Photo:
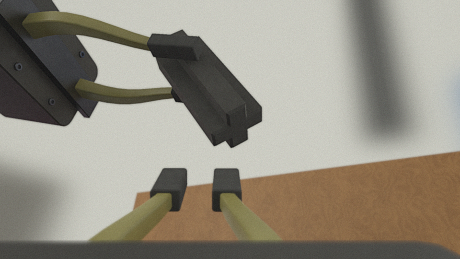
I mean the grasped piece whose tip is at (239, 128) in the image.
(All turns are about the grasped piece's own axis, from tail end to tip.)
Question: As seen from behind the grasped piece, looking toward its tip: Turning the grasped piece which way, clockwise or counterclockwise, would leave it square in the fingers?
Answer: clockwise
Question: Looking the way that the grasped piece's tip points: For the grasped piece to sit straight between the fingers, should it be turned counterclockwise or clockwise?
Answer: clockwise
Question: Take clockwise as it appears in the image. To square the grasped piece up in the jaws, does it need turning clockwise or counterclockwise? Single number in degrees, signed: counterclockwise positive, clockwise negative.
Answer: 6
